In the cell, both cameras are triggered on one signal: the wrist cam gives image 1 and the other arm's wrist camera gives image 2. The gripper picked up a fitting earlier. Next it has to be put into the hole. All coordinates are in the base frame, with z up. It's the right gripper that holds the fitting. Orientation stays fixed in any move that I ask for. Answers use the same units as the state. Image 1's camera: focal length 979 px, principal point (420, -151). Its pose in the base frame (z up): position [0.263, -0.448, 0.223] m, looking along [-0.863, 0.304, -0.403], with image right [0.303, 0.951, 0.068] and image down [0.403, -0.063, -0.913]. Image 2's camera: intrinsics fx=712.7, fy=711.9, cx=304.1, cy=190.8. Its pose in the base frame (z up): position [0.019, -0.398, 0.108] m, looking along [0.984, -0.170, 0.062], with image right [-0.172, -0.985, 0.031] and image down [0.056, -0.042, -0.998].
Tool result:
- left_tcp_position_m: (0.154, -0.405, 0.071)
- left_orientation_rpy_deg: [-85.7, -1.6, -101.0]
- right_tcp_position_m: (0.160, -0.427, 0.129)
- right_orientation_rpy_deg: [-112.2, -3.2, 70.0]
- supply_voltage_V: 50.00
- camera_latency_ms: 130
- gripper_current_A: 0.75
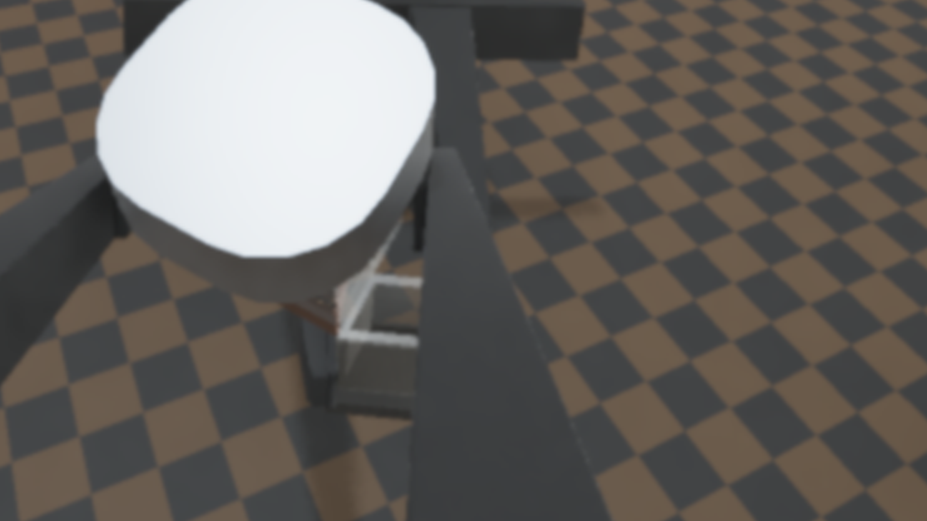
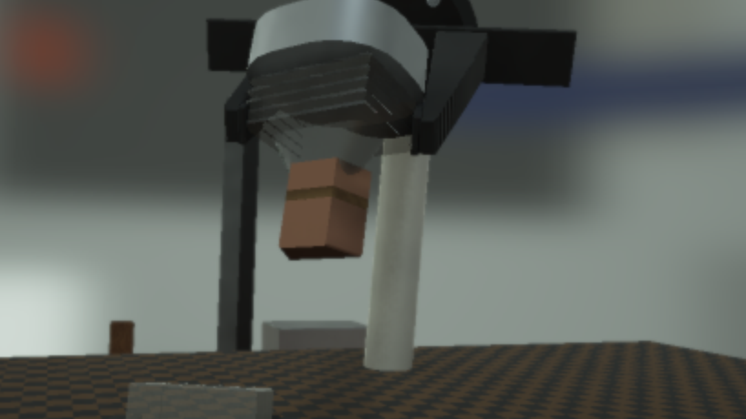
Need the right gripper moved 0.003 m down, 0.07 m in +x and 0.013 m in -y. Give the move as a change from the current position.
(0.070, -0.013, -0.003)
